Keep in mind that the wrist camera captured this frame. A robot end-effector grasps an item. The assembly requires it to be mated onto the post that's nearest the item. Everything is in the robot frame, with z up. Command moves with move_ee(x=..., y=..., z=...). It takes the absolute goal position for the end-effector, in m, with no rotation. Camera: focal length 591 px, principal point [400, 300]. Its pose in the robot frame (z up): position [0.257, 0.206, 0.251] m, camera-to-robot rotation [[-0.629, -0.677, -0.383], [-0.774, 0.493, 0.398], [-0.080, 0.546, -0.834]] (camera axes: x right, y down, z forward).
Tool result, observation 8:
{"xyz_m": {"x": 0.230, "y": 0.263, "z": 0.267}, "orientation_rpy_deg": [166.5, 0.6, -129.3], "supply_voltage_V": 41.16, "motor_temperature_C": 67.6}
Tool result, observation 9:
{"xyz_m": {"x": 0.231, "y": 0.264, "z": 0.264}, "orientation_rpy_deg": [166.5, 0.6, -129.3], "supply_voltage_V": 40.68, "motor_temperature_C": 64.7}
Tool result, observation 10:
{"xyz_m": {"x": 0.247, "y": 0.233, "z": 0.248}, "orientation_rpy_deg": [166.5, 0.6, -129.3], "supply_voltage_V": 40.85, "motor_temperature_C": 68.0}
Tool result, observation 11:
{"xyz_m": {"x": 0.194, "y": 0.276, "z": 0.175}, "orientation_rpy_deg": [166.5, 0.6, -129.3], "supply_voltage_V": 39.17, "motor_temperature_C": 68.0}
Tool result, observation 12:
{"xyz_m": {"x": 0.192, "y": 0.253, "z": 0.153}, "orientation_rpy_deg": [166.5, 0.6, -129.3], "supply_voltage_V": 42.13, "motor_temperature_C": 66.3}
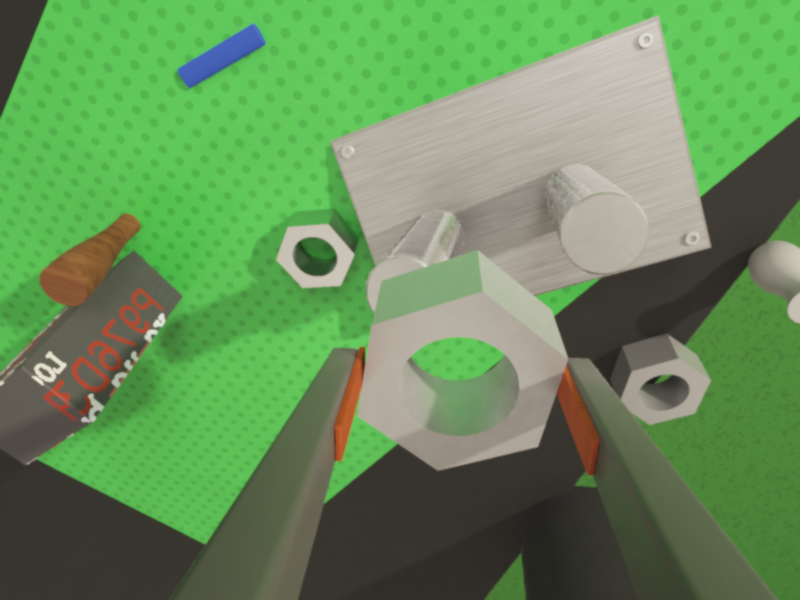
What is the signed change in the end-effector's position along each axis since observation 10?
{"x": -0.055, "y": 0.020, "z": -0.095}

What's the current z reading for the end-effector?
0.153

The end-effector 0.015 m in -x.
move_ee(x=0.177, y=0.253, z=0.153)

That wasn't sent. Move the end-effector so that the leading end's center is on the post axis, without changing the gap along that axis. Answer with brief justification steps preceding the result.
Now at {"x": 0.192, "y": 0.253, "z": 0.153}
Move by {"x": 0.010, "y": 0.017, "z": -0.001}
x: 0.192 + 0.010 = 0.202
y: 0.253 + 0.017 = 0.270
z: 0.153 - 0.001 = 0.152
=> move_ee(x=0.202, y=0.270, z=0.152)
